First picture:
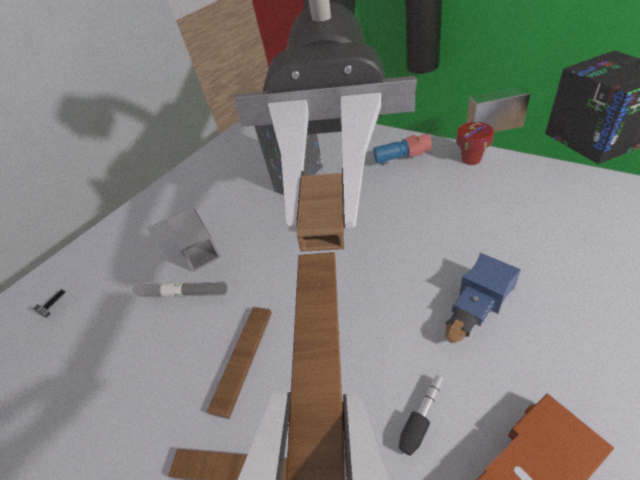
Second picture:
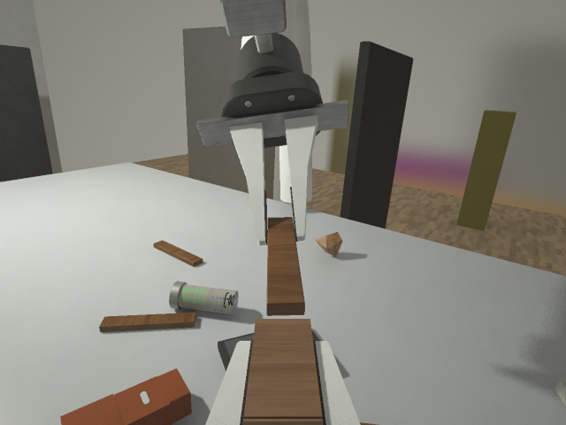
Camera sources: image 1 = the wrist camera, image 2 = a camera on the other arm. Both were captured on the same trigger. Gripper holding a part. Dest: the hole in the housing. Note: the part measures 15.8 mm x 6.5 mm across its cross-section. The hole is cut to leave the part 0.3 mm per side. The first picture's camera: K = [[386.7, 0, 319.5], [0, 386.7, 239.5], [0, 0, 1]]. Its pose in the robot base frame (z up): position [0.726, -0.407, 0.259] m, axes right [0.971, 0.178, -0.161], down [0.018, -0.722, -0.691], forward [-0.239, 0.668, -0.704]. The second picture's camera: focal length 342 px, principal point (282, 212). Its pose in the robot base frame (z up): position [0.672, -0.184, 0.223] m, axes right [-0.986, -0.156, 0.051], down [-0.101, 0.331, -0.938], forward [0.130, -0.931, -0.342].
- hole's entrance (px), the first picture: (320, 242)
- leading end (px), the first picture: (317, 258)
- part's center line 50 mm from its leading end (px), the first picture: (316, 364)
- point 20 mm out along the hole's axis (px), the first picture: (319, 277)
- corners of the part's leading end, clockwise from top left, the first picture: (297, 254), (334, 251), (336, 262), (299, 265)
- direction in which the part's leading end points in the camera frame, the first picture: [0.00, -0.67, 0.74]
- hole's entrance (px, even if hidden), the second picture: (283, 331)
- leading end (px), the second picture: (285, 309)
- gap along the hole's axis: 11.3 mm
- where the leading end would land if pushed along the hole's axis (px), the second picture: (286, 326)
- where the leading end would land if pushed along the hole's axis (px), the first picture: (317, 239)
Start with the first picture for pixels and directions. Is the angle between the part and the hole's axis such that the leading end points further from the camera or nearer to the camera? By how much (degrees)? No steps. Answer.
further, 4.6°
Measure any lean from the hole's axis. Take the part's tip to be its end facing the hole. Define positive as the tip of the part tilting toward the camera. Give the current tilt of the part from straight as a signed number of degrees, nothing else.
-4.6
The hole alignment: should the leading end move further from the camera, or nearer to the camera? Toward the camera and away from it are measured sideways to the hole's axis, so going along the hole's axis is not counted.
further
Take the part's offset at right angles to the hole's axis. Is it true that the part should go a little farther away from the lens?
Yes
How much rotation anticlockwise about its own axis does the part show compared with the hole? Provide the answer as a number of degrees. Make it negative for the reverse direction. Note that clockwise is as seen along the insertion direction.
-0.2
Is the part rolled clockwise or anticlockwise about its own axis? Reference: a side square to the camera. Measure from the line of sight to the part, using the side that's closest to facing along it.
anticlockwise
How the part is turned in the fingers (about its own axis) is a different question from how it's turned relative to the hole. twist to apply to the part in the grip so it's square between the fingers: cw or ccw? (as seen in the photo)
cw
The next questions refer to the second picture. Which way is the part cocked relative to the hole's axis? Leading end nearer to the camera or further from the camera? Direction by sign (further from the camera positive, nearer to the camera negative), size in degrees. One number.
4.4
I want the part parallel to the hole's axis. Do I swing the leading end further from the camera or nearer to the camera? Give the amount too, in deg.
nearer, 4.4°
